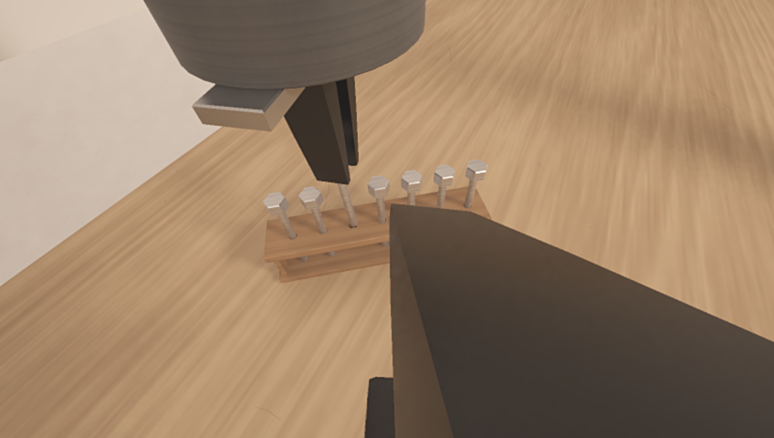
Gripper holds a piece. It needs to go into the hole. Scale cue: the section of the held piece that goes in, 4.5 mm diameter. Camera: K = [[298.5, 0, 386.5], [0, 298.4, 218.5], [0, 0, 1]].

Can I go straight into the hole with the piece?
Not yet. Tilt the piece's back end 3 degrees right and 4 degrees towards the camera, pivoting on its leading end. Shift the piece 1 mm left. Then push it straight in.
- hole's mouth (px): (352, 225)
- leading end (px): (354, 223)
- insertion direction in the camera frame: [0.05, 0.62, 0.78]
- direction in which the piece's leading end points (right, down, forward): [0.12, 0.66, 0.75]
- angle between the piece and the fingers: 5 degrees
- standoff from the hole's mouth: 2 mm
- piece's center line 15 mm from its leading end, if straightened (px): (350, 207)
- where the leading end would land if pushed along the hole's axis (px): (354, 225)
